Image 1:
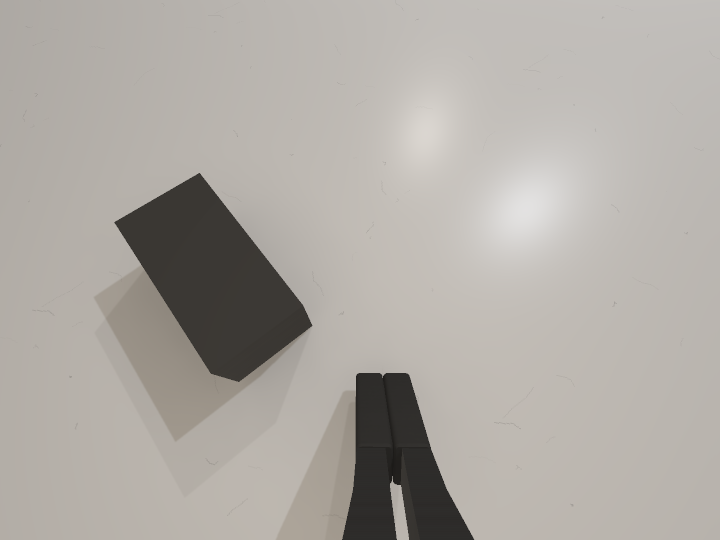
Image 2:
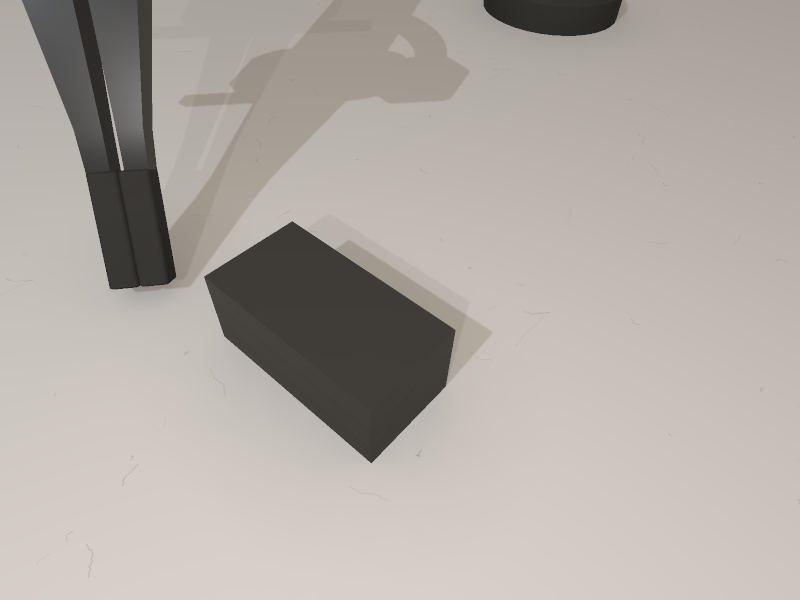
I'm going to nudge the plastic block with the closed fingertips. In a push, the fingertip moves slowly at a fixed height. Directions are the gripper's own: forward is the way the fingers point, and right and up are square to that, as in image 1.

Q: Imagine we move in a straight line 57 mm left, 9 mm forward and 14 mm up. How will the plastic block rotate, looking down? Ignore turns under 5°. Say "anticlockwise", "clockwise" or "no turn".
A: clockwise

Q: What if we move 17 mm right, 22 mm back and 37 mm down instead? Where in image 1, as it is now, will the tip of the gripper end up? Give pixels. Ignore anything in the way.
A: (437, 530)

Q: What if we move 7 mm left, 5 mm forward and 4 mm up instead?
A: (363, 371)
